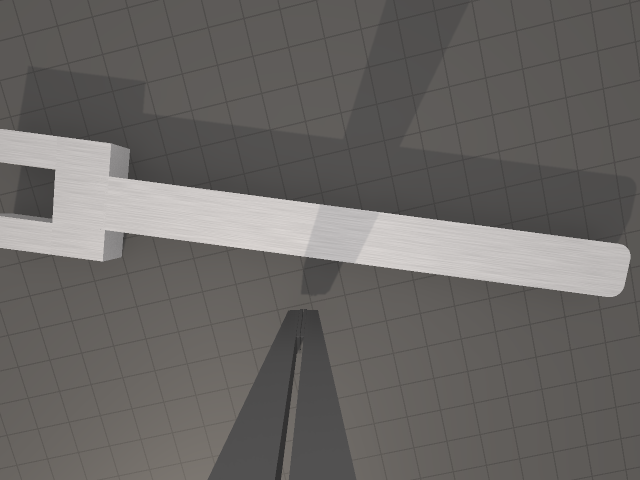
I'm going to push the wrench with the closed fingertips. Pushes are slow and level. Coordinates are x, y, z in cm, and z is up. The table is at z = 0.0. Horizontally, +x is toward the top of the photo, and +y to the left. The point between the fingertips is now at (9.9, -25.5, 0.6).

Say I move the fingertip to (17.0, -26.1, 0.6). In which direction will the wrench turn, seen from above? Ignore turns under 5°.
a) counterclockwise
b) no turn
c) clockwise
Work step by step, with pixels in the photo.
The push goes from (303, 316) to (318, 148).
In the photo, it goes mostly up.
The center of mass is at (276, 224).
The push's line passes right of the center of mass.
Pushing up, right of the center of mass, turns it counterclockwise.
Answer: a
